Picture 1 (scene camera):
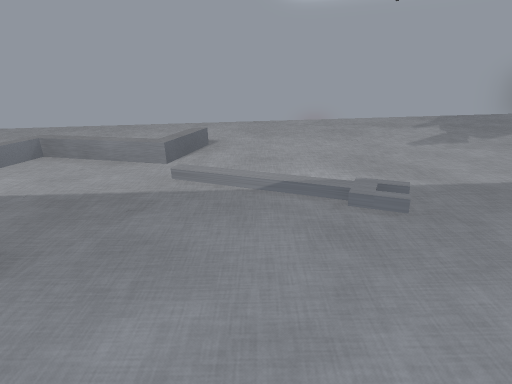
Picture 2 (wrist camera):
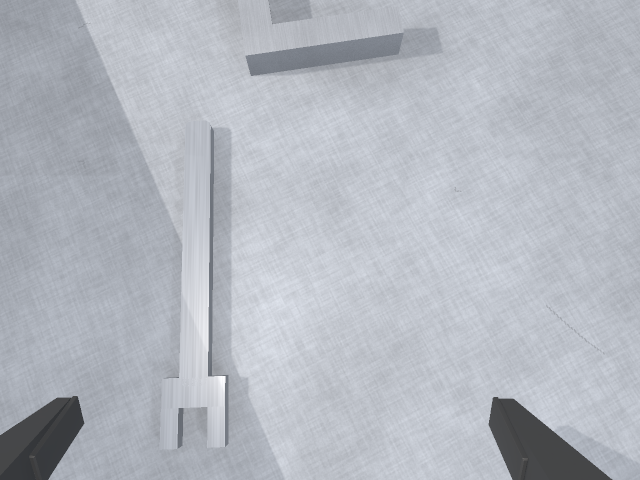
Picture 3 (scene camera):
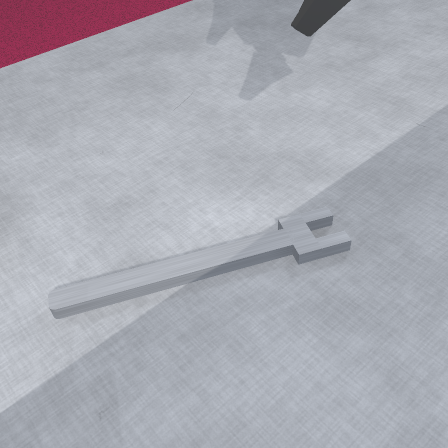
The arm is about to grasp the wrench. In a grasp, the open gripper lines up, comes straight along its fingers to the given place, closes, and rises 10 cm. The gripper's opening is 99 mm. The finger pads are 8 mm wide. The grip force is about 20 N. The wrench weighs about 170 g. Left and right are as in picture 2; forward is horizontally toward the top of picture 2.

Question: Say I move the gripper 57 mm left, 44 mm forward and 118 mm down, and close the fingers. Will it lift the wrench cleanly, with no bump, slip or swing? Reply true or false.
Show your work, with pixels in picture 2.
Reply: Open fingertips: (96, 290) and (291, 290)
Their height above the table: 8 mm
Way in: clear.
The fingers overlap it by 3 mm from their tips.
Width at the pads: 13 mm
Once gripped, the pads press on it head-on.
Weight: about 170 g
Center of mass: (197, 287)
The pads can hold that.
Answer: true
